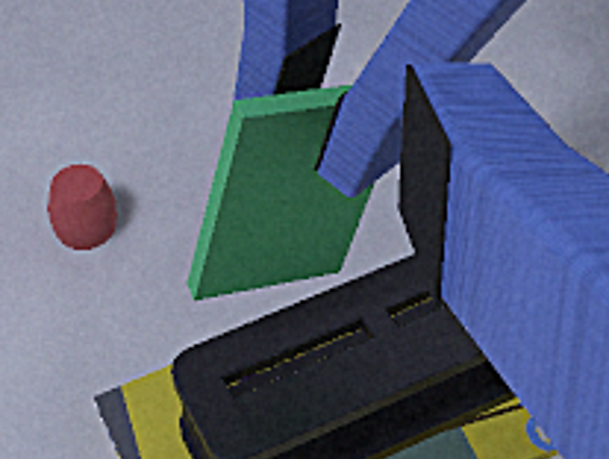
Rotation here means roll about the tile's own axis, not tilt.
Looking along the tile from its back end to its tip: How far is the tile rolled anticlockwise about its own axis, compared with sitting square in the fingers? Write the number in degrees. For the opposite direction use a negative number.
-26
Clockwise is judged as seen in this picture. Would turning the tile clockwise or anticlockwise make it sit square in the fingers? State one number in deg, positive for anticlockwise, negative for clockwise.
26
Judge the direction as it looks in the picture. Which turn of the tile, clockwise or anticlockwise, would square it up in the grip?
anticlockwise
